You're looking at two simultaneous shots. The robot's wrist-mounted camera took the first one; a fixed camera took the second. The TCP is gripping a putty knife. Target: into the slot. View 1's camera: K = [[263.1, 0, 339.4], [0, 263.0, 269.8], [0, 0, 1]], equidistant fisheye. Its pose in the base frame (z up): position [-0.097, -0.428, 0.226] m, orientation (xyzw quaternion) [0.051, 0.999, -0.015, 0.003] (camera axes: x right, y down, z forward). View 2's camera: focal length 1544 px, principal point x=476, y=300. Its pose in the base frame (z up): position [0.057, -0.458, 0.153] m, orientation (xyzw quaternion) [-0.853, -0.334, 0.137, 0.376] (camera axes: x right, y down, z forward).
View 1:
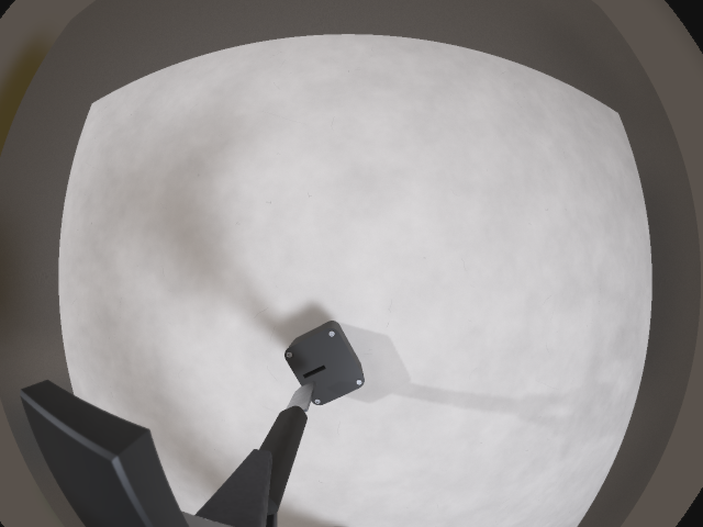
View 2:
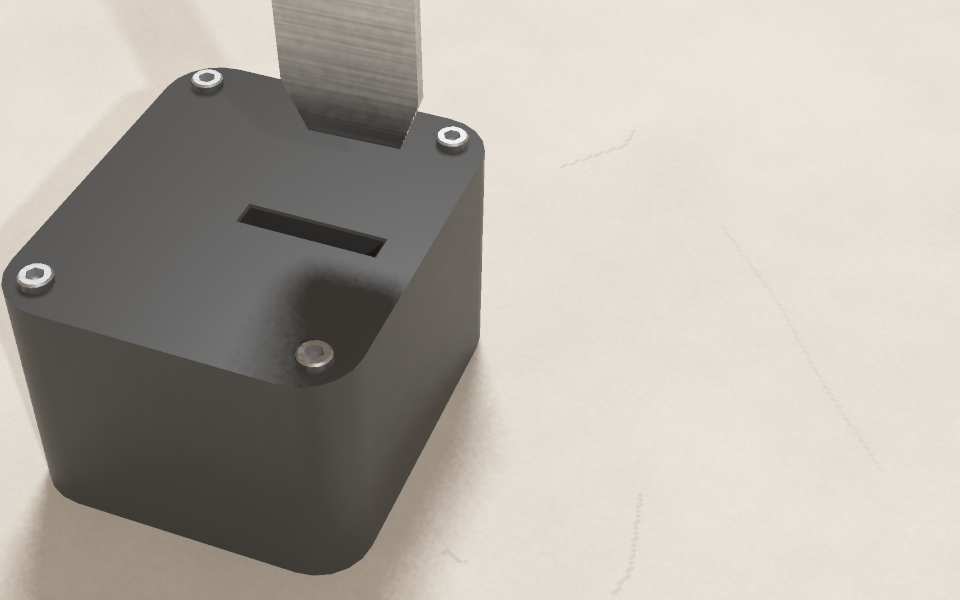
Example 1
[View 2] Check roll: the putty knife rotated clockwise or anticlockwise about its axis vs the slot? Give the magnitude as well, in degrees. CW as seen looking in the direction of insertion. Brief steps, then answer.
Across its leading end, its midline runs from x=309, y=127 to x=401, y=147
Matched to the slot, that would run from x=310, y=126 to x=400, y=148
So it's rolled about 2° anticlockwise
Final answer: 2 deg anticlockwise
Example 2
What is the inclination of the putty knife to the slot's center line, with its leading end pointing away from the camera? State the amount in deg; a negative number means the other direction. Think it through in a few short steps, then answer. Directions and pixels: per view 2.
Leading end at x=355, y=137
10 mm back along its center line: x=350, y=74
If it were straight, that would be at x=352, y=72
The difference has a component of 1.9 px nearer to the camera
At about 4.57 px/mm, that's 1.9 / 4.57 = 0.4 mm
Its back end leans asin(0.4 / 10) = 2° that way, so its leading end points further from the camera
Final answer: 2
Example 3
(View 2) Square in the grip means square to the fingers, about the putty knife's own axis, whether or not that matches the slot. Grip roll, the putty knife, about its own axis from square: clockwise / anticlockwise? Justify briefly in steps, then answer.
Across its leading end, its midline runs from x=309, y=127 to x=401, y=147
Square in the fingers, that would run from x=325, y=114 to x=385, y=161
So it's rolled about 31° anticlockwise
Final answer: Anticlockwise
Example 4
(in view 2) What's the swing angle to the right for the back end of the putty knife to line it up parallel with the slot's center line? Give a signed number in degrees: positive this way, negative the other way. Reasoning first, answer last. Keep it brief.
Leading end at x=355, y=137
10 mm back along its center line: x=350, y=74
If it were straight, that would be at x=352, y=72
The difference has a component of 2.0 px to the left
At about 8.02 px/mm, that's 2.0 / 8.02 = 0.2 mm
Its back end leans asin(0.2 / 10) = 1° that way, so its leading end points to the right
Final answer: 1
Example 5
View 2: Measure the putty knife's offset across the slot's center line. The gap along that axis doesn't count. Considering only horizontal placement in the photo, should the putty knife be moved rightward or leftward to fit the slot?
It should be moved leftward.
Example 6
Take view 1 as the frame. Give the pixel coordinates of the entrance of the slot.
x=314, y=371
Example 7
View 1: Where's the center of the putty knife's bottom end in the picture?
x=307, y=384
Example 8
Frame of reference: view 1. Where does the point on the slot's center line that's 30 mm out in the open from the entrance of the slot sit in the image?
x=310, y=385
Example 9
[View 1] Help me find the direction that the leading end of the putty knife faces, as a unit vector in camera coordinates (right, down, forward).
[0.03, 0.07, 1.00]
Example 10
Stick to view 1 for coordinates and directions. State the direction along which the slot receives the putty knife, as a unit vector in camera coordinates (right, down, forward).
[0.01, 0.03, 1.00]
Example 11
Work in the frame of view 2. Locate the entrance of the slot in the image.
x=311, y=230
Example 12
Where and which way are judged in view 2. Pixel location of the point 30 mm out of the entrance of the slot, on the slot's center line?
x=297, y=43
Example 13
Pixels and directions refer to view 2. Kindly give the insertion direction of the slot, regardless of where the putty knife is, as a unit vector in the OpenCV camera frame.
[-0.02, 0.73, 0.68]
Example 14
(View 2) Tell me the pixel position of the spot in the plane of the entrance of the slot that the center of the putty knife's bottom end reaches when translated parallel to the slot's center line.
x=359, y=229
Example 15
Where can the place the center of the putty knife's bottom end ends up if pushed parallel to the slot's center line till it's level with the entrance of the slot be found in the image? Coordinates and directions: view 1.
x=309, y=377
